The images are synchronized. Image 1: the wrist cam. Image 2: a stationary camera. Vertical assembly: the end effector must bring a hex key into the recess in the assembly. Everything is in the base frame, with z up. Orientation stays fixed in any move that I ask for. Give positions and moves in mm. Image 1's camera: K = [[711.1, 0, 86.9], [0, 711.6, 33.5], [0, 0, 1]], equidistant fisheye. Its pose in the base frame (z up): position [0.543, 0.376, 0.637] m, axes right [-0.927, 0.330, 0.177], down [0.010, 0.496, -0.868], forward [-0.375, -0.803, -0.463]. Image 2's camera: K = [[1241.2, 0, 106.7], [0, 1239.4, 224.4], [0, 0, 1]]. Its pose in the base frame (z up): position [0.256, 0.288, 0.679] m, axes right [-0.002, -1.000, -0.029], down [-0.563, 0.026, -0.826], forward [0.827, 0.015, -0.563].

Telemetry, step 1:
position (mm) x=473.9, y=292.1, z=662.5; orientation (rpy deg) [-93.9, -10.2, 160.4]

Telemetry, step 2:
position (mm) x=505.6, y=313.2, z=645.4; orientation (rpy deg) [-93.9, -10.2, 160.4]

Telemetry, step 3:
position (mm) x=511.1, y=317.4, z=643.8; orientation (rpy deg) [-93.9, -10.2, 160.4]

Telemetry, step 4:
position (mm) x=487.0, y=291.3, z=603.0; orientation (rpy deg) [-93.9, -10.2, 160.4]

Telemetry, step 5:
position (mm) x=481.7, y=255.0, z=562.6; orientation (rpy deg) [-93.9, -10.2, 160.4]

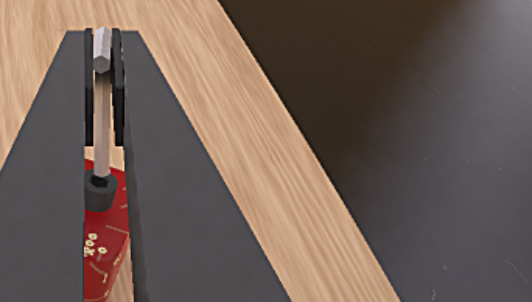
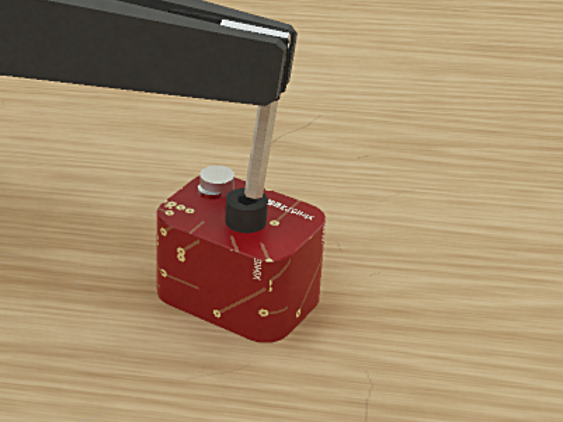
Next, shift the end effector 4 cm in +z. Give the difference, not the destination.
x=0.0, y=0.0, z=40.0
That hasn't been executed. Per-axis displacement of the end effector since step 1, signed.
x=7.8, y=-37.1, z=-99.9
